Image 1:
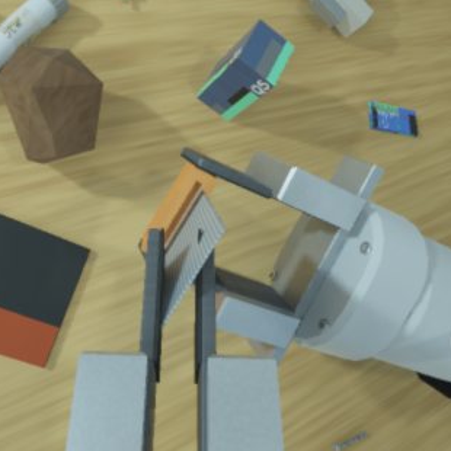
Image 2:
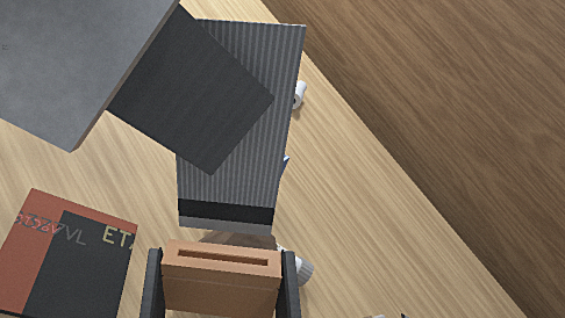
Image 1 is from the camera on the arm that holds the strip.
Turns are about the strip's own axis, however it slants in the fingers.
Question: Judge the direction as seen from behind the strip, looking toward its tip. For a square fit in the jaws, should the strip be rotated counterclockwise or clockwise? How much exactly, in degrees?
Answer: Counterclockwise, 30 degrees
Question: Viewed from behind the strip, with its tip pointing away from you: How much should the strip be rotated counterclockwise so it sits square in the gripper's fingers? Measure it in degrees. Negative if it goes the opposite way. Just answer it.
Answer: 30
